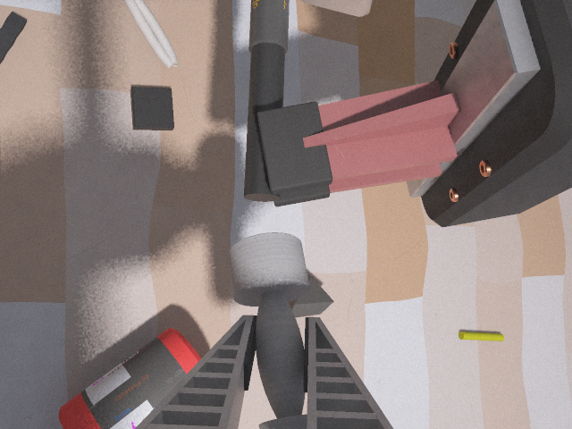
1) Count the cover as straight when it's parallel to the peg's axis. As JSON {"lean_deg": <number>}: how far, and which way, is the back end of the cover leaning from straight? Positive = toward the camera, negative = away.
{"lean_deg": 17}
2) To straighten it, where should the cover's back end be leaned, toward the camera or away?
It should be leaned away from the camera.
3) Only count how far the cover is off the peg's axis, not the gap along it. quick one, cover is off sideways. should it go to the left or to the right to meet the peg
to the left
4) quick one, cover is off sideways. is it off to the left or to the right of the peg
to the right
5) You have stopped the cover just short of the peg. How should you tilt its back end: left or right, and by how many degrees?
Left, 9°
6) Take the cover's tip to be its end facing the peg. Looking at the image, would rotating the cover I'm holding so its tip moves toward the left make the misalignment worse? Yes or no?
Yes
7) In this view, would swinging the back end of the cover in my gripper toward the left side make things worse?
No
